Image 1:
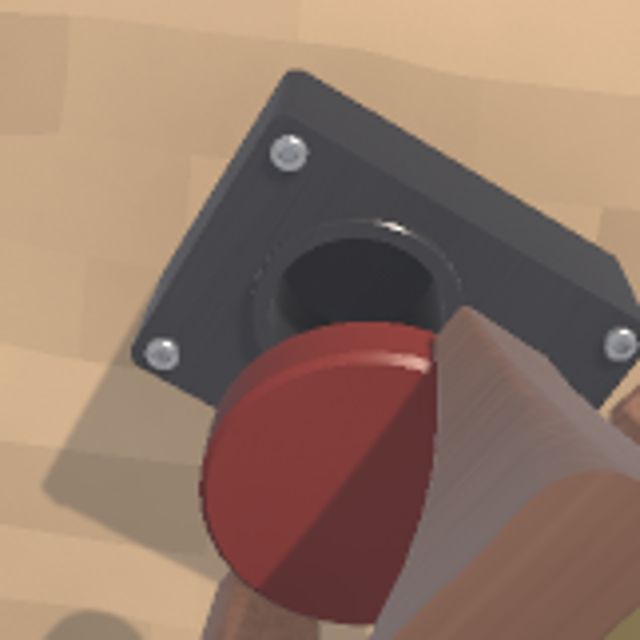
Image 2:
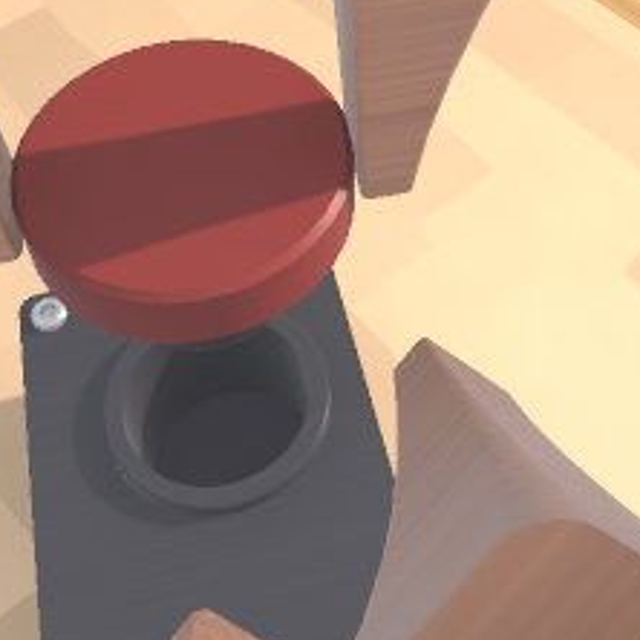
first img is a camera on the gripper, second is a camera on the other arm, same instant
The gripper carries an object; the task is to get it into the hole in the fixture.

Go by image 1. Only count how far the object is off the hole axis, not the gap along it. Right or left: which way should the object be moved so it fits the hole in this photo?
left
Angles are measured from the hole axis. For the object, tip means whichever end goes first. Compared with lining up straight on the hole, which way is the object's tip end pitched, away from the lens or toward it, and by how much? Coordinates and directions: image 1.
Away from the lens, 2°
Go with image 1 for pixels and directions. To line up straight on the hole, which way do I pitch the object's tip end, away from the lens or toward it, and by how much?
Toward the lens, 2°
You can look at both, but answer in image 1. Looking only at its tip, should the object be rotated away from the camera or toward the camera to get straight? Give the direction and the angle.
Toward the camera, 2°
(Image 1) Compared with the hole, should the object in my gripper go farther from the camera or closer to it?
It should go farther from the camera.
